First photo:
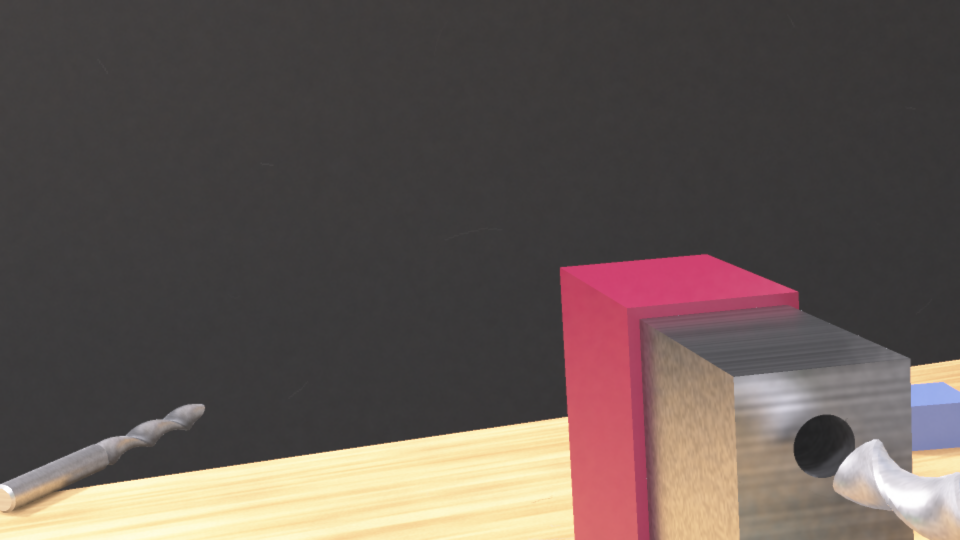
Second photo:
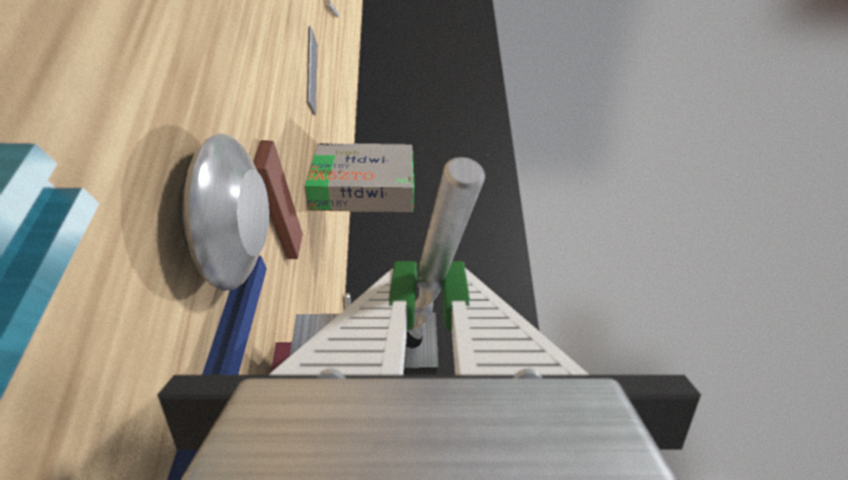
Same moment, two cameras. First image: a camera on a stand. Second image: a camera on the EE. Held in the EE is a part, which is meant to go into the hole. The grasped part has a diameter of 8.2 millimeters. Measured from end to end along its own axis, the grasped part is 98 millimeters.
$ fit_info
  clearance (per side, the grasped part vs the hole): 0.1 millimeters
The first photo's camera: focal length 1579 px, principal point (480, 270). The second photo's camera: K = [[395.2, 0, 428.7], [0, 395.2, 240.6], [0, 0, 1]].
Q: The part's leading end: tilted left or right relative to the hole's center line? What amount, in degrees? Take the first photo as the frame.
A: left, 1°
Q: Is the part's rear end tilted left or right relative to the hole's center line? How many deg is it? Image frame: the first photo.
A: right, 1°
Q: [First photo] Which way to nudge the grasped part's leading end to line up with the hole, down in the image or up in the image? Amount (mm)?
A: 0.0 mm
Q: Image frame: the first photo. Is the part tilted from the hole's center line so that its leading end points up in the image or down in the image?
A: down
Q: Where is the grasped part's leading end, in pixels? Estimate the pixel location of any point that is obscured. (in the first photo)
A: (857, 466)
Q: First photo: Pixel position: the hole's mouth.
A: (824, 446)
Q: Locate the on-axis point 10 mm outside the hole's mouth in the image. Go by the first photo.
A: (856, 466)
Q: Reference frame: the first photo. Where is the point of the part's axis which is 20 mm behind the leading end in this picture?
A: (934, 501)
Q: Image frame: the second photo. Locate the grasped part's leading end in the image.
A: (413, 330)
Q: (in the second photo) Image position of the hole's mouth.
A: (412, 338)
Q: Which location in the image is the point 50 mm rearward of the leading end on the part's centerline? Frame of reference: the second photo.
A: (430, 276)
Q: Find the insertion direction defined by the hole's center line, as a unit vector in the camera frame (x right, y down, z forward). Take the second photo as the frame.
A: [-0.07, 0.53, 0.84]
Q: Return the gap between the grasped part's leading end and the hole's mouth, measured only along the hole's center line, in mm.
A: 10.2 mm
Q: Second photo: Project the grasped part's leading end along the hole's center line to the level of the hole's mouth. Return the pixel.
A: (412, 338)
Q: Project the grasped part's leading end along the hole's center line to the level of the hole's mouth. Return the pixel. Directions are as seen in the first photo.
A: (824, 446)
